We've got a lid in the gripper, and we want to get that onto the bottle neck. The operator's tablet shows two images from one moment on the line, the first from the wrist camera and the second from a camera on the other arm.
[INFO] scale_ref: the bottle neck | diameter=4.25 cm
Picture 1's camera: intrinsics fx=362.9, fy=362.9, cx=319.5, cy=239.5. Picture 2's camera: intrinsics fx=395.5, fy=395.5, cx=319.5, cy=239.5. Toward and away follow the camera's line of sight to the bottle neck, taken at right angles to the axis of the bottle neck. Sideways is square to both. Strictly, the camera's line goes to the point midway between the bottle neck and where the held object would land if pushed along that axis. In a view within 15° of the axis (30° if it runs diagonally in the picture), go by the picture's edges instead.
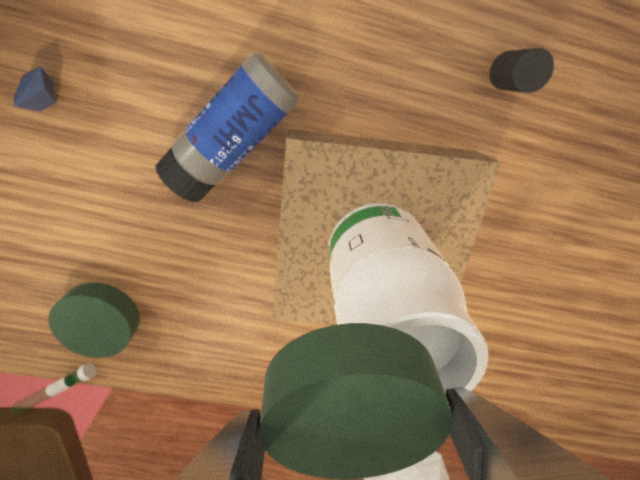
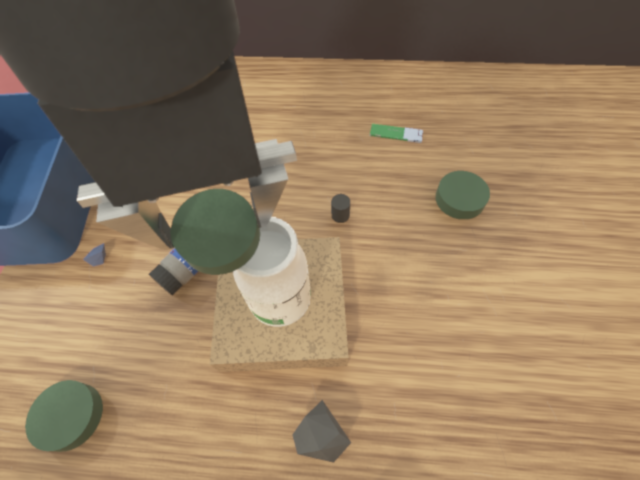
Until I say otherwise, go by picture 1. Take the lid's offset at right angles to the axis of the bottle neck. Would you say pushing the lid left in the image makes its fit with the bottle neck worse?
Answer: Yes
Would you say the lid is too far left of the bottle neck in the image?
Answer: Yes
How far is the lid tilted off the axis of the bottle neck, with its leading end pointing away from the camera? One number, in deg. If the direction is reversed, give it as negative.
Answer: -8
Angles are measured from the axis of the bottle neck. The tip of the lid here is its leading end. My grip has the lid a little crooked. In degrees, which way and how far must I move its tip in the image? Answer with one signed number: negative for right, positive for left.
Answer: 2°
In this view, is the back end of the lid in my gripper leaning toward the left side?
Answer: Yes
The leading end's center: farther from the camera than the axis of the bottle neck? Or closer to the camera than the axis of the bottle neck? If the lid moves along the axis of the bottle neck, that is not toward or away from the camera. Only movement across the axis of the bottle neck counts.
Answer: Closer
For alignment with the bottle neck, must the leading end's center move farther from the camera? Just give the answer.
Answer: Yes
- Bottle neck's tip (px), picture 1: (421, 369)
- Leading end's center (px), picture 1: (349, 381)
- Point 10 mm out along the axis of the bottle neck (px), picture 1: (431, 394)
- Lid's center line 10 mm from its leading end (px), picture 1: (353, 415)
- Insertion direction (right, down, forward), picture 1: [-0.03, -0.43, 0.90]
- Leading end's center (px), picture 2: (220, 236)
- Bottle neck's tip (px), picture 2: (263, 244)
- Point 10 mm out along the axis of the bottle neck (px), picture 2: (260, 236)
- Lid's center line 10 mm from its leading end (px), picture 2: (215, 229)
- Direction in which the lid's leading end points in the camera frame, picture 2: [0.00, 0.36, 0.93]
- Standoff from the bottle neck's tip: 9.2 mm
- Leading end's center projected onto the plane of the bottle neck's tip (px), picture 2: (223, 243)
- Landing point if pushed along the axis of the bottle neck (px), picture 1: (346, 358)
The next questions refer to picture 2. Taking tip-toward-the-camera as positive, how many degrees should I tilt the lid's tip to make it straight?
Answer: 8 degrees
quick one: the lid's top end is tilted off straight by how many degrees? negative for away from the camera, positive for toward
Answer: +8°
